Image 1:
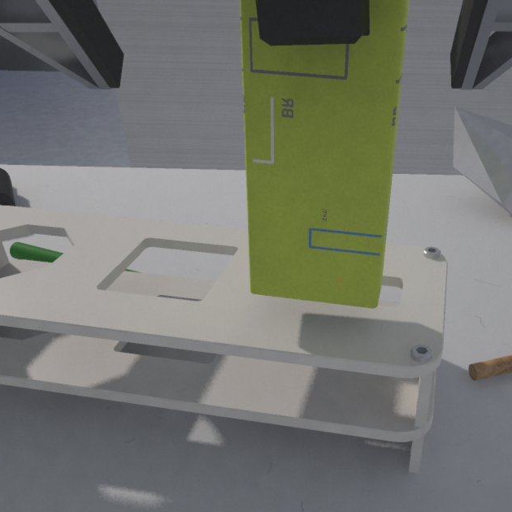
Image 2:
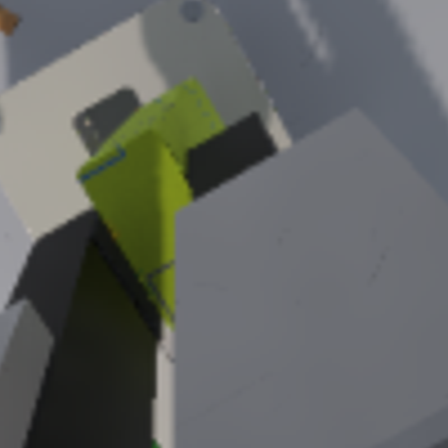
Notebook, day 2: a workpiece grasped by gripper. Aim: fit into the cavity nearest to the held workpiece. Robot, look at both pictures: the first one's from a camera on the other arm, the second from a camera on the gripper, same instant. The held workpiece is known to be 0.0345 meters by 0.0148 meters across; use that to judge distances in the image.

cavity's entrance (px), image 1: [342, 285]
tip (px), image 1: [317, 288]
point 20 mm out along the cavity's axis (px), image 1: [343, 226]
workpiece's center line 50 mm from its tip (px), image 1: [323, 97]
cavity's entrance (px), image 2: [138, 168]
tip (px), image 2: [205, 157]
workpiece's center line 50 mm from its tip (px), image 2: [186, 207]
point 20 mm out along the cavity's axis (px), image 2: [133, 184]
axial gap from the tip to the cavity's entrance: 8.0 mm
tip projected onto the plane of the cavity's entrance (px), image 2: [205, 152]
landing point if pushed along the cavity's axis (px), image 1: [317, 312]

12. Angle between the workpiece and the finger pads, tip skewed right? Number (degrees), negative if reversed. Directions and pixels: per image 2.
3

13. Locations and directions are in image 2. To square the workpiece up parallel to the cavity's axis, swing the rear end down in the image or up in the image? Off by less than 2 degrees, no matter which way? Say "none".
none

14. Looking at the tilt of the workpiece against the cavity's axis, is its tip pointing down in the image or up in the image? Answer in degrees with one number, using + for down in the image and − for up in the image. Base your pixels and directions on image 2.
-1

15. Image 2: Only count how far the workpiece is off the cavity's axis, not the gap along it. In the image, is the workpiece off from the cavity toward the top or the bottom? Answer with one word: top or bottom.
top

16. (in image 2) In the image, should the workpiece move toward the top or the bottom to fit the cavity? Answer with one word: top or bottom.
bottom

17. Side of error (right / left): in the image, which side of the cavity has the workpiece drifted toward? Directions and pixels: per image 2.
Right

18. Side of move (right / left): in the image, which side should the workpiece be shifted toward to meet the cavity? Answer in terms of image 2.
Left

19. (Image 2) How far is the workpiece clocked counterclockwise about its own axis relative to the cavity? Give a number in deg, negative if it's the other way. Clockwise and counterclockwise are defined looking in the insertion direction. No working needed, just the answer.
1
